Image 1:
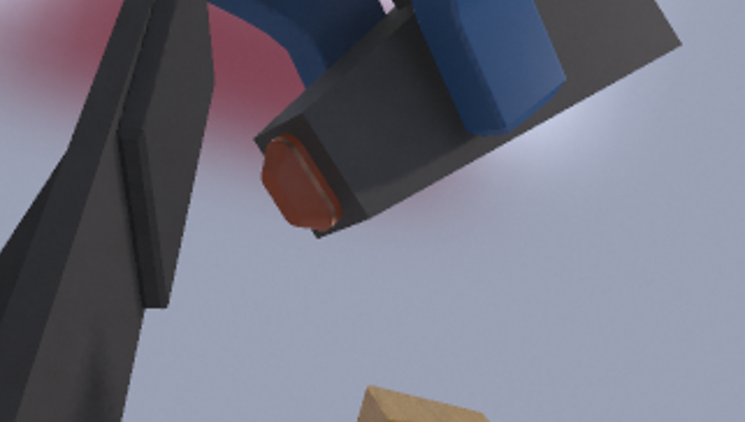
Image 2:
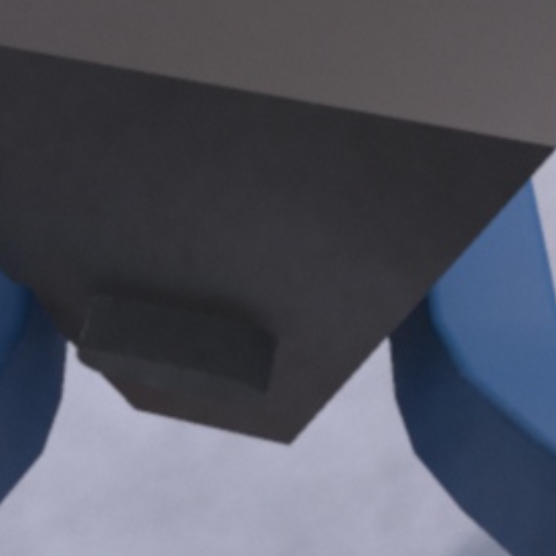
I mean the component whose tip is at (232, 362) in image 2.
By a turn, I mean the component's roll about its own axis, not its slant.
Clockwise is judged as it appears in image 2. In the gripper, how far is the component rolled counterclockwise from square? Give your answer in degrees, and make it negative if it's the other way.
-13

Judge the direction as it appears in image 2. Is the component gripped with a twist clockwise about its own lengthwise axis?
yes

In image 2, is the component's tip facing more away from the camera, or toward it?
away

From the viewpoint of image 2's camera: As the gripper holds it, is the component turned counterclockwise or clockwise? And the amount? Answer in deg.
clockwise, 13°

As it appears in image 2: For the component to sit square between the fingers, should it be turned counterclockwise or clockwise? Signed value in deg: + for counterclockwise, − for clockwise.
13
